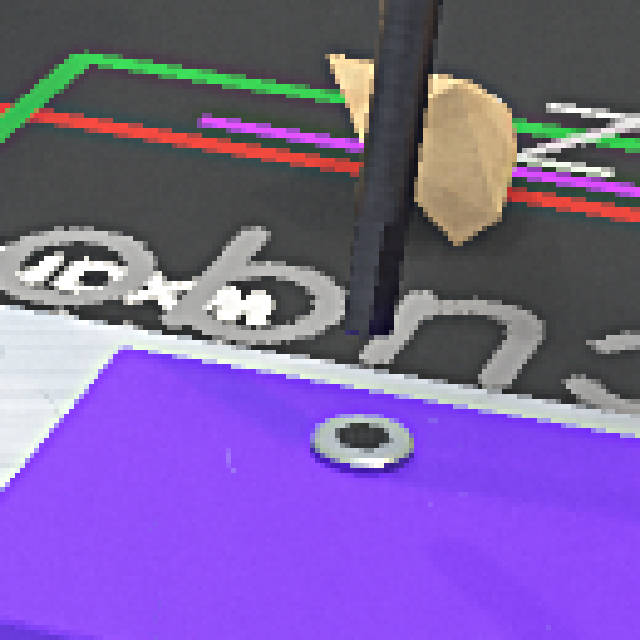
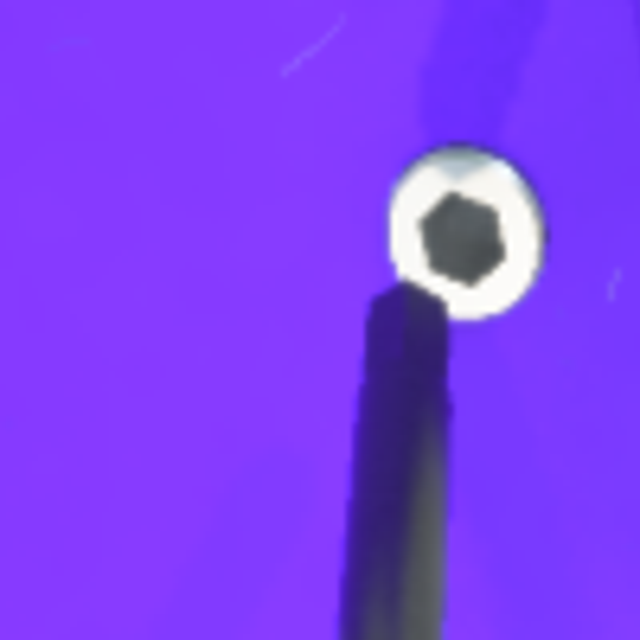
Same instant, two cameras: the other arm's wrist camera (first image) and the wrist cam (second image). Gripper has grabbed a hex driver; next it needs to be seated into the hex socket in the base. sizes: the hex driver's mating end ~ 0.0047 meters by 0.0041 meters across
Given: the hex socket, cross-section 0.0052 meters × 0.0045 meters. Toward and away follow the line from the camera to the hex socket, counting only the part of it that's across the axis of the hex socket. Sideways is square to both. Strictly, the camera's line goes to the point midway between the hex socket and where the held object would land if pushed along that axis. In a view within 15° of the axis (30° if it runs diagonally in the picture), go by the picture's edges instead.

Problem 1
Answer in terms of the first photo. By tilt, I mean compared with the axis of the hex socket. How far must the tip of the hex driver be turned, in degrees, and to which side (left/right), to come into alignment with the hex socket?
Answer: 3.9 degrees, right

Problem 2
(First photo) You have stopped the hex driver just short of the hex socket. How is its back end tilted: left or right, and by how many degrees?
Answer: Right, 3.9°

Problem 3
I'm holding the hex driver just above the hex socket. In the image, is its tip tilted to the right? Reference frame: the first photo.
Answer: No

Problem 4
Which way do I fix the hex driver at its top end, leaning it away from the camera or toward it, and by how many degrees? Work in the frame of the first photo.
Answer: Toward the camera, 10.4°

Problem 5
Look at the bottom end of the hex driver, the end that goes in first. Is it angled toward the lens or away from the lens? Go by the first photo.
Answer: toward
